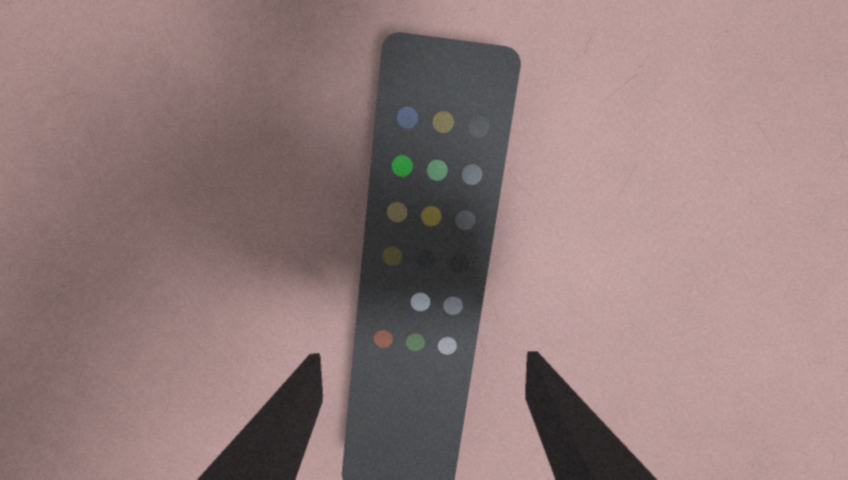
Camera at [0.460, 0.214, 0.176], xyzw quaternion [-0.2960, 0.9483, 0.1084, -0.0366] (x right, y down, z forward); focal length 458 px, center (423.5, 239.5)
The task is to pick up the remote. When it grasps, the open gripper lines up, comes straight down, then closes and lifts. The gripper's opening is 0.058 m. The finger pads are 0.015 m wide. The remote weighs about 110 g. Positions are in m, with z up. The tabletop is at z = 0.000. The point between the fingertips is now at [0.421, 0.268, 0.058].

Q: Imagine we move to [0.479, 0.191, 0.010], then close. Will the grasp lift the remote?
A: No

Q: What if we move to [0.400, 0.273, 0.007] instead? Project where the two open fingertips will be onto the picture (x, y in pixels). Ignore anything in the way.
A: [387, 346] and [532, 344]

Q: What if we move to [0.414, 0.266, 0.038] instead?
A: [355, 351] and [533, 349]

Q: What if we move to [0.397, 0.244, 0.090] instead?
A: [447, 426] and [718, 423]

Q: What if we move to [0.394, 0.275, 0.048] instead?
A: [390, 419] and [573, 417]

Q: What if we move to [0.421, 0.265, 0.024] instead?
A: [346, 320] and [510, 318]

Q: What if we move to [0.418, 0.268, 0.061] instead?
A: [329, 388] and [537, 386]
